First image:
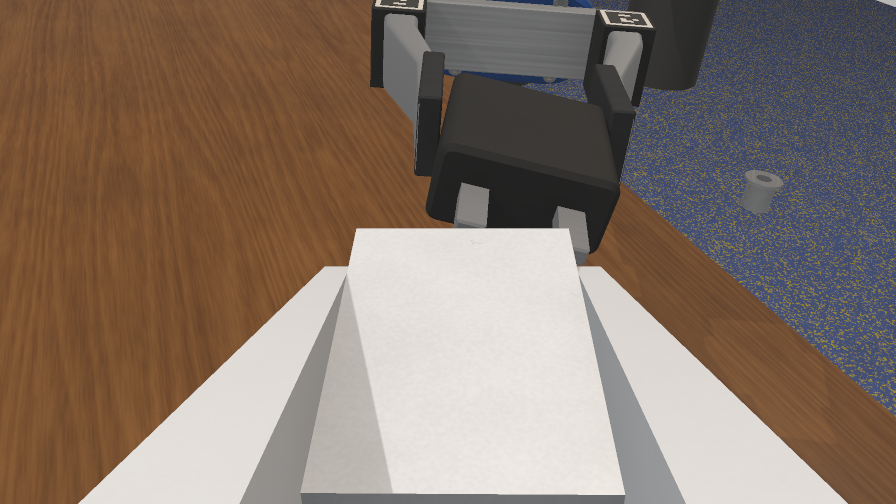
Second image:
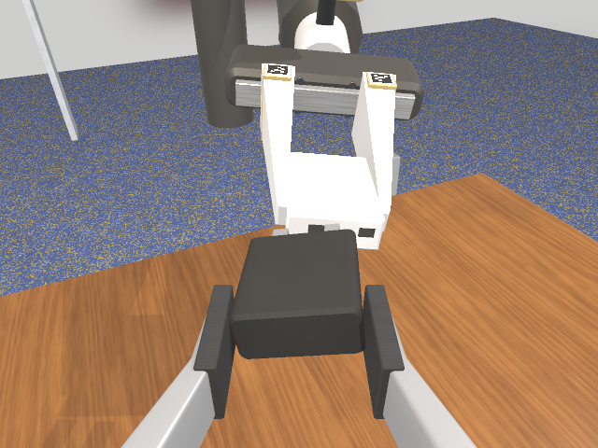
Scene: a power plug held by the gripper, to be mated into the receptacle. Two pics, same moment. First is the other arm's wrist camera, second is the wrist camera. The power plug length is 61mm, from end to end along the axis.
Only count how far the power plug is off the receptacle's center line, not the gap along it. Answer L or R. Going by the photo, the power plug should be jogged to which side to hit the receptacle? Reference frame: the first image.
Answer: L
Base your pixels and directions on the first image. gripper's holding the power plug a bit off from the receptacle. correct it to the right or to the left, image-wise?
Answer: to the left
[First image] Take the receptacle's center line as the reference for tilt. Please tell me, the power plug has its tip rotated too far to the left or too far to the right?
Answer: Too far to the left.
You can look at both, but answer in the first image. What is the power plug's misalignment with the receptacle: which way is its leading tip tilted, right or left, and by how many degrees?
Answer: Left, 4 degrees
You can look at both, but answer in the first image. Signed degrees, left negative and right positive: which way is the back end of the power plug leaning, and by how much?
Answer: +4°
